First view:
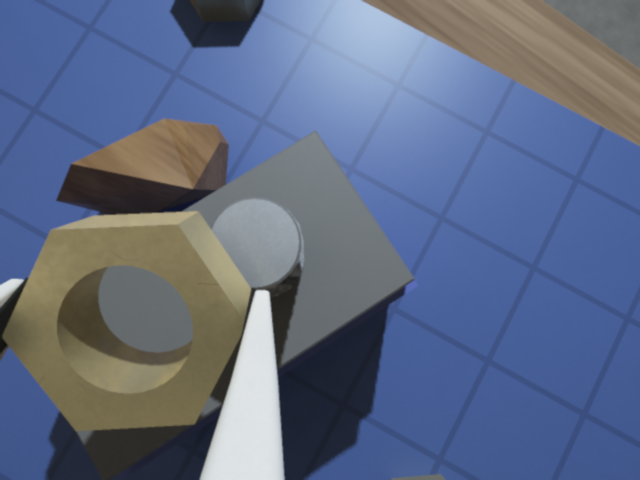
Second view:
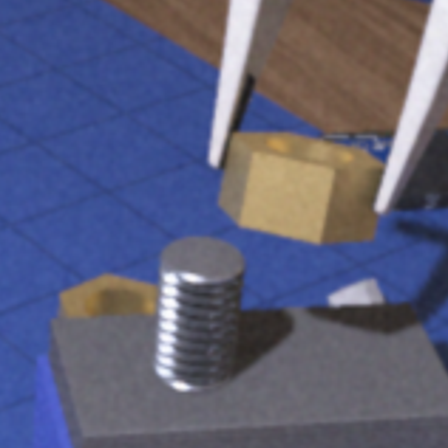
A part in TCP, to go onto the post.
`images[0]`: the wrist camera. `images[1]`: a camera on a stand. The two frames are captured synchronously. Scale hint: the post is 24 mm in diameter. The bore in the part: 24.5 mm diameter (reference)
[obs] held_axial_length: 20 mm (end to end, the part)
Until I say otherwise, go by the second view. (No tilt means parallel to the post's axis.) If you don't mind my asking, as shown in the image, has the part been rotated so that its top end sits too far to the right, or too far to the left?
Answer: Its top end sits 4° too far to the right.
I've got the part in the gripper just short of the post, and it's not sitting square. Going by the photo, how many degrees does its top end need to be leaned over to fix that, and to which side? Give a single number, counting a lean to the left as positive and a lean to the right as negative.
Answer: 4°
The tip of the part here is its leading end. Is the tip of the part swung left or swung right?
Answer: It's swung left.
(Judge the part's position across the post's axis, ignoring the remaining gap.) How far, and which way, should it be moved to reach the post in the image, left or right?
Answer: 24 mm left
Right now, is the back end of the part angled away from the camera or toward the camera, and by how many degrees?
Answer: Away from the camera, 18 degrees
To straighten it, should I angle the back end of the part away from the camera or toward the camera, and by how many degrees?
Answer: Toward the camera, 18 degrees
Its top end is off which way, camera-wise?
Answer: Away from the camera.
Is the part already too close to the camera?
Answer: No
